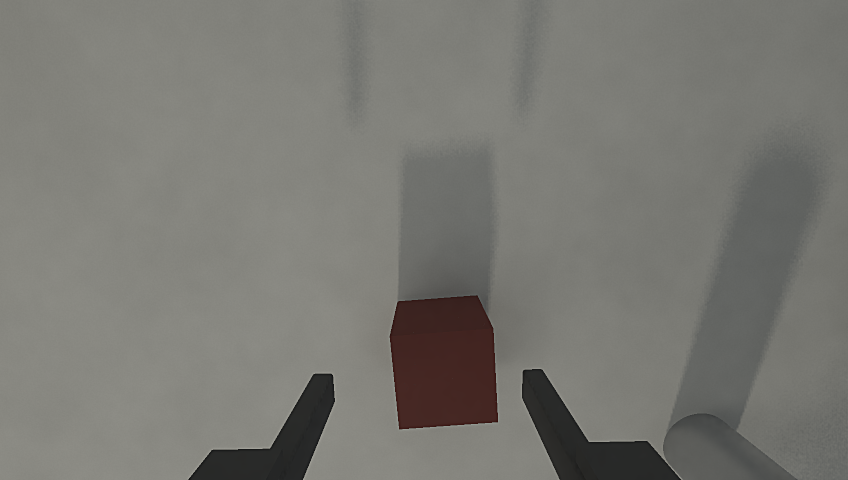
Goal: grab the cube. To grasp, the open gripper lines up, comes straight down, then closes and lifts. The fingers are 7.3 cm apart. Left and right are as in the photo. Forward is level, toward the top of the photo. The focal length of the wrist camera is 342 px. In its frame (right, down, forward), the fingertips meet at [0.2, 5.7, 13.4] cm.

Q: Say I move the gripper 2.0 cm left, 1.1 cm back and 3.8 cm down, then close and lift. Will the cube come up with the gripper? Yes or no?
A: No

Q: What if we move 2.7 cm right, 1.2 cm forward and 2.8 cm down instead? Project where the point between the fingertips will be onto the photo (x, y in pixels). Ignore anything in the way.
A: [485, 325]

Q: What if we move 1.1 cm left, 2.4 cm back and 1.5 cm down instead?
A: [402, 415]

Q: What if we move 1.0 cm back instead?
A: [427, 406]

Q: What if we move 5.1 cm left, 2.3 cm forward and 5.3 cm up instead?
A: [207, 424]
